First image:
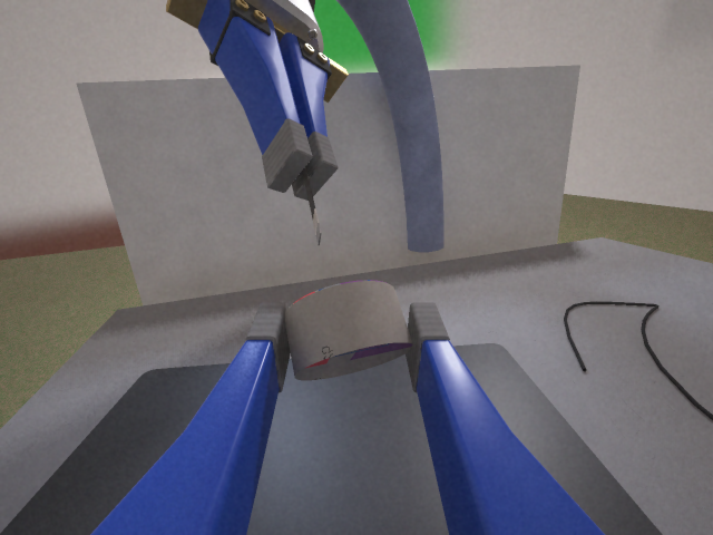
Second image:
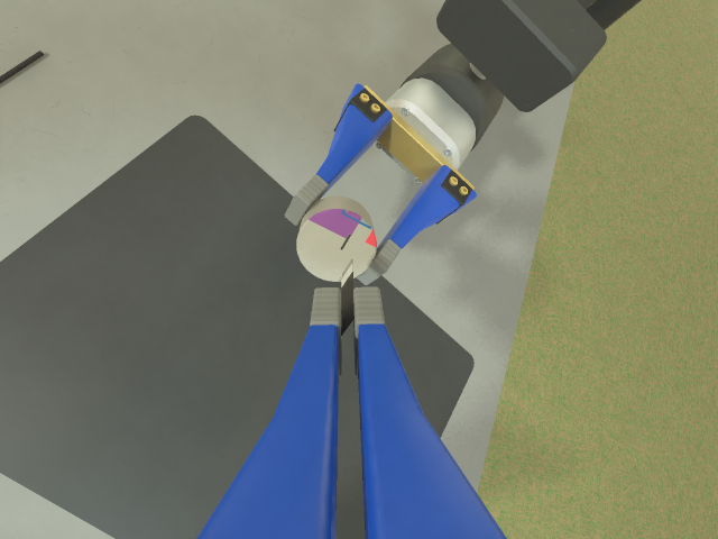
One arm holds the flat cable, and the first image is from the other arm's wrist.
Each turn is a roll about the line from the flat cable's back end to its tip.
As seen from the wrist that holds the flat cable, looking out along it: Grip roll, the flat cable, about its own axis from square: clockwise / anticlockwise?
clockwise
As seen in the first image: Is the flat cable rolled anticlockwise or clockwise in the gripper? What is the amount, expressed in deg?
anticlockwise, 30°
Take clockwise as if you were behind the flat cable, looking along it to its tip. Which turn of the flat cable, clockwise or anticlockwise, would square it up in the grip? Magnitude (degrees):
anticlockwise, 30°
